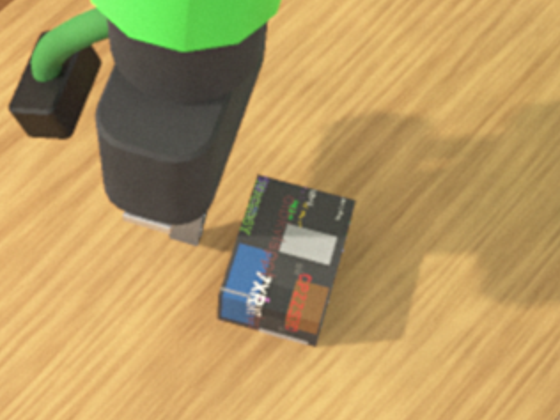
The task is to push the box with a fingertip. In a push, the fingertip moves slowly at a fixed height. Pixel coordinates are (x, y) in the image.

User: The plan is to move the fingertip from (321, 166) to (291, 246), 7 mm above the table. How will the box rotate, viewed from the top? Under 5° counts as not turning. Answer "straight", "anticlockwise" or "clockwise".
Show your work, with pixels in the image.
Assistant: In the image, it goes mostly down.
The center of mass is at (286, 259). Projected to the push's height, it's at (285, 267).
The push's line passes through the center of mass.
Pushing down, through the center of mass, slides it with almost no turn.
Answer: straight
